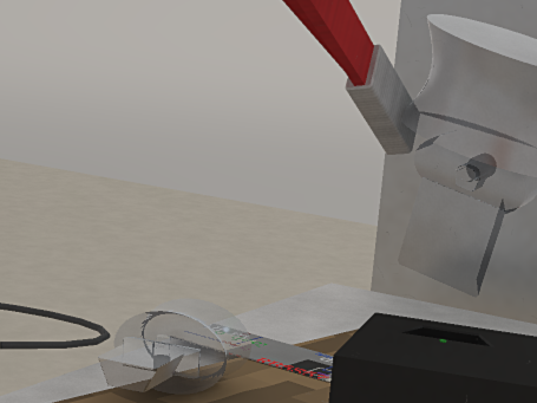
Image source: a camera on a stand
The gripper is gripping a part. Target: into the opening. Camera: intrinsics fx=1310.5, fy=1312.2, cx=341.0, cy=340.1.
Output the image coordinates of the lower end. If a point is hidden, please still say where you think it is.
(444, 276)
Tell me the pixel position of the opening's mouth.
(447, 334)
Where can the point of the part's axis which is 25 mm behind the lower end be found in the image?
(466, 203)
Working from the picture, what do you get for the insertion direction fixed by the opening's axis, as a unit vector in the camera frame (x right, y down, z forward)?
[-0.10, 0.96, 0.26]
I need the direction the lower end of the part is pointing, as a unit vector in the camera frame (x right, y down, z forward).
[-0.25, 0.87, 0.42]
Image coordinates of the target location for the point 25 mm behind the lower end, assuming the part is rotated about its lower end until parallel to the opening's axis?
(453, 197)
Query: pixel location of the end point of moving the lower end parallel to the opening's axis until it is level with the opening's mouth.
(438, 319)
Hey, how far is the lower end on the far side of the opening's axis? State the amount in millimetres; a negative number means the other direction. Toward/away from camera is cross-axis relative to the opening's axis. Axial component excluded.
17.8
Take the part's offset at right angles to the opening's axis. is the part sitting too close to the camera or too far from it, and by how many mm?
too far from the camera, 17.8 mm
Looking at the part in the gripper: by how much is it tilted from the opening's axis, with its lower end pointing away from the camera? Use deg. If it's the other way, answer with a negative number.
10
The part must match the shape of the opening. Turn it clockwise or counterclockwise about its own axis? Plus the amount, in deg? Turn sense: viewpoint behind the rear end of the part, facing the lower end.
13° counterclockwise
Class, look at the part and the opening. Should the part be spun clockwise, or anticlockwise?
anticlockwise
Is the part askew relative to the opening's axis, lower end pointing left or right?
Left
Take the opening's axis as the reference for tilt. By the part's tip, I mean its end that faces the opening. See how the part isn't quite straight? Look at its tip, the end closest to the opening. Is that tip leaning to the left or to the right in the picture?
Left
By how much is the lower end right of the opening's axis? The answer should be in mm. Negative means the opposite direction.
-3.3
